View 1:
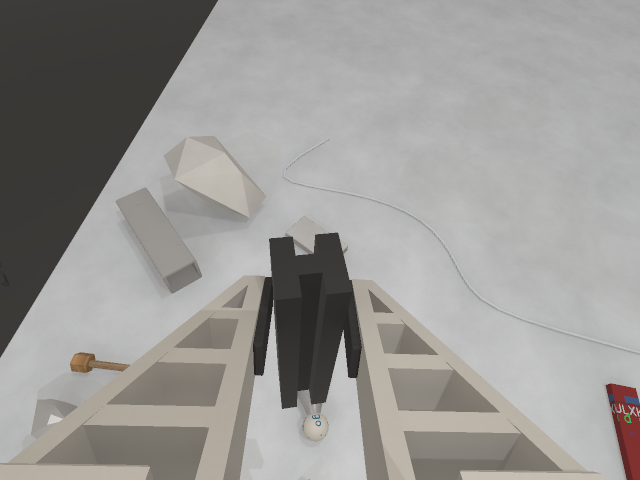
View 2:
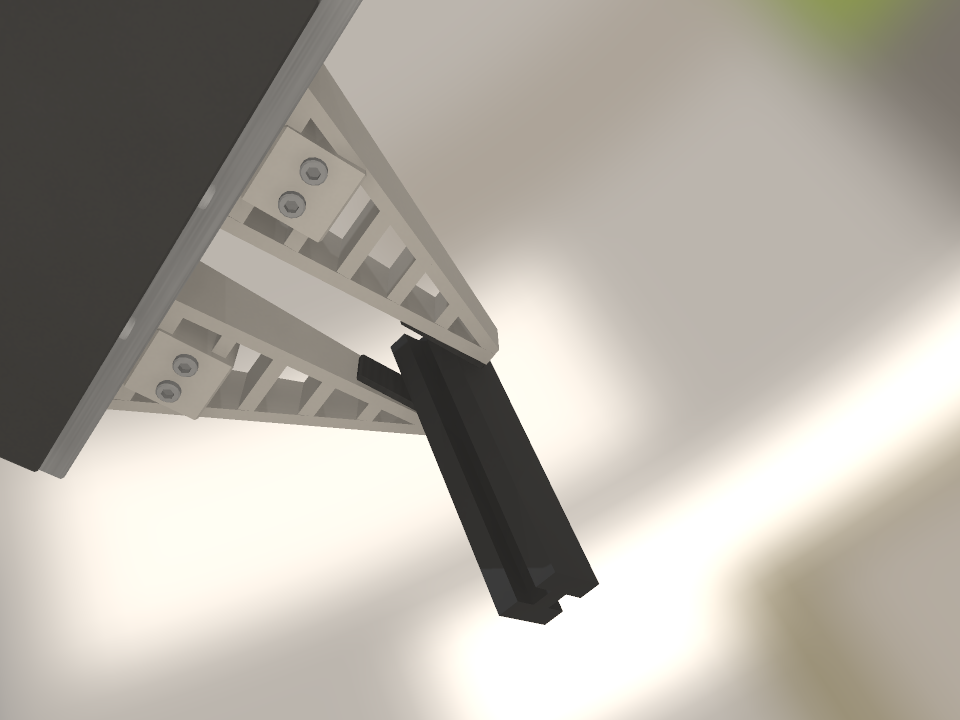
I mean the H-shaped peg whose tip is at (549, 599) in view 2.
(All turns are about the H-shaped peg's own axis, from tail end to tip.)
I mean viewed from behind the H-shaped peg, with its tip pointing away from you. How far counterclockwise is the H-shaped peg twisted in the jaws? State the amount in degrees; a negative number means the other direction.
9
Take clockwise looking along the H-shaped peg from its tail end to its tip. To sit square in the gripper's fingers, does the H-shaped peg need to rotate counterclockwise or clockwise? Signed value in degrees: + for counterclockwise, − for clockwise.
-9
